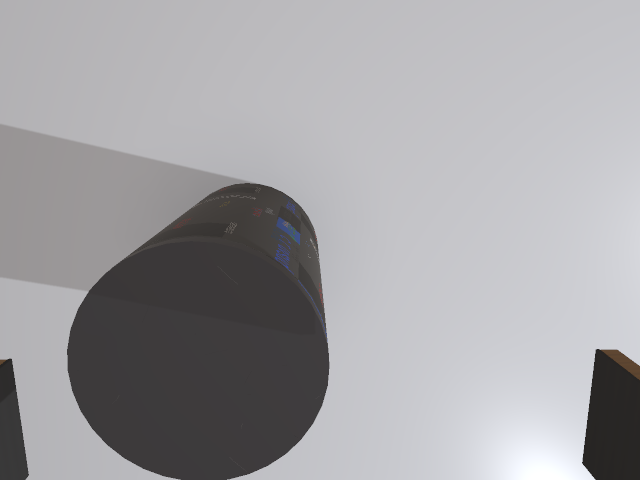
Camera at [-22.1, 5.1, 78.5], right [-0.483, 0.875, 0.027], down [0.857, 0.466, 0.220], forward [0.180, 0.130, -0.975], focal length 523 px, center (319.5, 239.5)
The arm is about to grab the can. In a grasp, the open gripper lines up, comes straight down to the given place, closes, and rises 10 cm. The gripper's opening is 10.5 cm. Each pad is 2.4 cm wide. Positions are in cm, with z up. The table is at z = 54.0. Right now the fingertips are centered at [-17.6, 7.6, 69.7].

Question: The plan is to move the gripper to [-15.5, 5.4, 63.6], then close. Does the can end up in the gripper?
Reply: Yes.
